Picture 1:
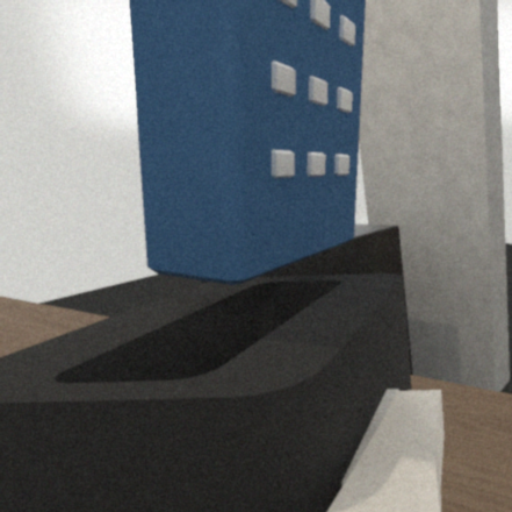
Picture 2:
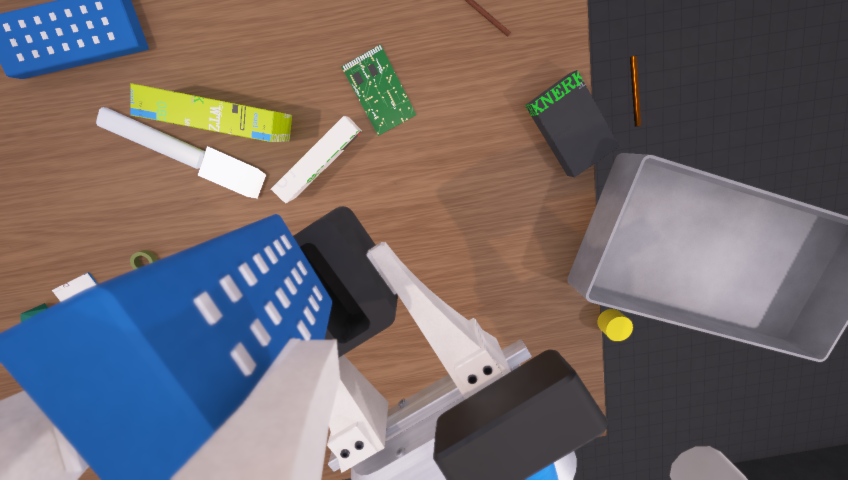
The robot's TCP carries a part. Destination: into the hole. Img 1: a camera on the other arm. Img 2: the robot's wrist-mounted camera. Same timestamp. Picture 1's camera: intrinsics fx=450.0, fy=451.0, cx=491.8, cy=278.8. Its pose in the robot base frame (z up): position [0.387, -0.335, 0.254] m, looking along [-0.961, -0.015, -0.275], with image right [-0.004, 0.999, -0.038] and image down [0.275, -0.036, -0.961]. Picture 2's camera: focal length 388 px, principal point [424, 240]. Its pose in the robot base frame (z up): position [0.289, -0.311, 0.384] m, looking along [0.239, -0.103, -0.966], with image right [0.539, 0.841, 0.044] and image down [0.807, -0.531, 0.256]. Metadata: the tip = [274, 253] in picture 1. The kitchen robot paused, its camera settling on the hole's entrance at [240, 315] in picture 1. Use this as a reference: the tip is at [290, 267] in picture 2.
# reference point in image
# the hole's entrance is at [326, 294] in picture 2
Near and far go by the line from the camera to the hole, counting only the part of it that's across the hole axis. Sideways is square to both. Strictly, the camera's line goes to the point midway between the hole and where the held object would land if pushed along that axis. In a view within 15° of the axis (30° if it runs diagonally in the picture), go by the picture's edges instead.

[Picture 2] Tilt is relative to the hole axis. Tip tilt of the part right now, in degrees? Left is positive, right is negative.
+8.4°
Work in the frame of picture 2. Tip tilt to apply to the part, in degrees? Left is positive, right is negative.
-8.4°
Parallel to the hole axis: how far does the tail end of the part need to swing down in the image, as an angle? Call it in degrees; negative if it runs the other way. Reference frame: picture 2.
+3.4
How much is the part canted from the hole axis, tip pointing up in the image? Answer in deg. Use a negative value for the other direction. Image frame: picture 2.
-3.4
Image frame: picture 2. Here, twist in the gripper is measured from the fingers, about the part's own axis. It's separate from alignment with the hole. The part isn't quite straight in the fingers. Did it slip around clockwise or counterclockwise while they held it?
It slipped around counterclockwise, 25.7 degrees.
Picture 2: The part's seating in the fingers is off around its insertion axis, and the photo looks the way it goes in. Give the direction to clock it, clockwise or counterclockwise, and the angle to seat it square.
clockwise, 25.7°
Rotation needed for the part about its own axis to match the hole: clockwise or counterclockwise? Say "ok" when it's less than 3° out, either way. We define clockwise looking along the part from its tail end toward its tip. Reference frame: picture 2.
counterclockwise
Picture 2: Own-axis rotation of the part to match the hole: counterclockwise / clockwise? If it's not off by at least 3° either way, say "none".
counterclockwise
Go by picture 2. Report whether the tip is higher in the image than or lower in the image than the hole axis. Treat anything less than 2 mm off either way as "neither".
higher
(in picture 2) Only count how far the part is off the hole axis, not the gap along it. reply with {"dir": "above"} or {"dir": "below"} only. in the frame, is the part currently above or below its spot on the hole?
{"dir": "above"}
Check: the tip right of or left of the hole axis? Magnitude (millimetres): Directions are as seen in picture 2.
left, 11.8 mm
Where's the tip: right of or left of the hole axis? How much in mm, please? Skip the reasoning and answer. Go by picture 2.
left, 11.8 mm
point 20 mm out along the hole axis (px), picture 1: [218, 178]
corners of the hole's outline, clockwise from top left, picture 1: [34, 384], [259, 282], [346, 279], [202, 379]
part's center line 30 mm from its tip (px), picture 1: [274, 79]
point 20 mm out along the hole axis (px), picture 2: [313, 313]
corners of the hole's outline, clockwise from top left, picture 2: [276, 262], [311, 239], [373, 325], [340, 346]
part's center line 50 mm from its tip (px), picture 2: [259, 308]
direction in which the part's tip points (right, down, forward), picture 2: [-0.17, -0.15, 0.97]
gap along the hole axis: 6.5 mm
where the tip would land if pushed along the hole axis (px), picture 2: [295, 263]
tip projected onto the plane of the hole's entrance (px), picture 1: [279, 287]
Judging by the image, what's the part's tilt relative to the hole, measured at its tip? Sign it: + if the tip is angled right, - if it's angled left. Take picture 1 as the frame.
-7.0°
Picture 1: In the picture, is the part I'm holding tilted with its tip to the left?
Yes
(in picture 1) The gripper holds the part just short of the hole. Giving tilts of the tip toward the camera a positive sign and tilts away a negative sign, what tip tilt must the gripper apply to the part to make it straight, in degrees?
+5.8°
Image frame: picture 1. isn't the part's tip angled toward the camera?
no
